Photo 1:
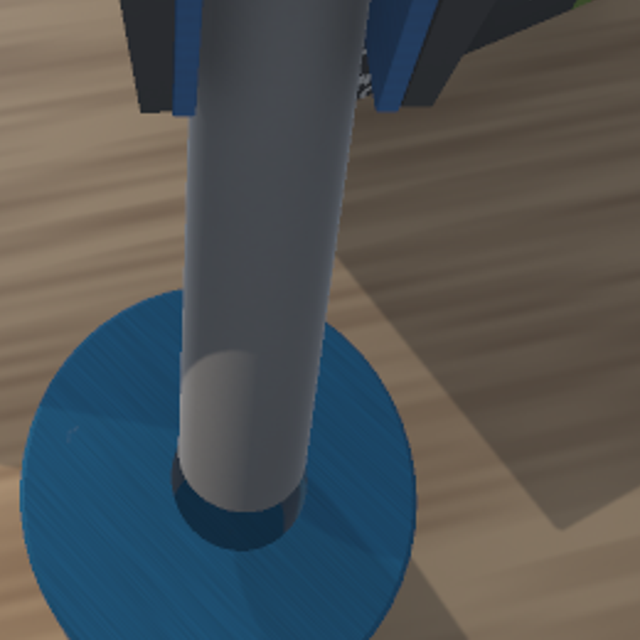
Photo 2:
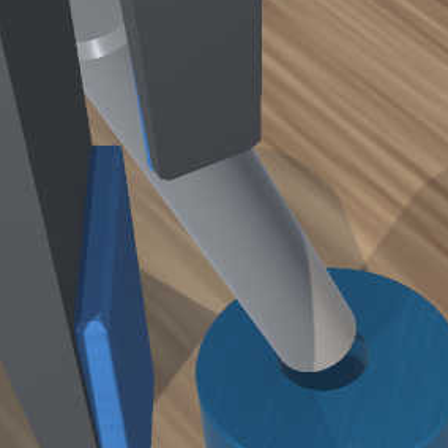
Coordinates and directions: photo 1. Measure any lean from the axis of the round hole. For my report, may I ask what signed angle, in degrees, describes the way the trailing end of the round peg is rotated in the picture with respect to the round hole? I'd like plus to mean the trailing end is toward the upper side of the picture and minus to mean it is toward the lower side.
+20°

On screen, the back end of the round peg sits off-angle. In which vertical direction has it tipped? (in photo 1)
Up

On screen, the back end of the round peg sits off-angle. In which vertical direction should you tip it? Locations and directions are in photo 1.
Down

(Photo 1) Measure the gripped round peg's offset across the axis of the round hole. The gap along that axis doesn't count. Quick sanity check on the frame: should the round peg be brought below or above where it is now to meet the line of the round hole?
Below

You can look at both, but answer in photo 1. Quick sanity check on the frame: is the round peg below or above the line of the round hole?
Above

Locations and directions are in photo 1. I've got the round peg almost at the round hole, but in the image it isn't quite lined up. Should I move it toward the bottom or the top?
bottom
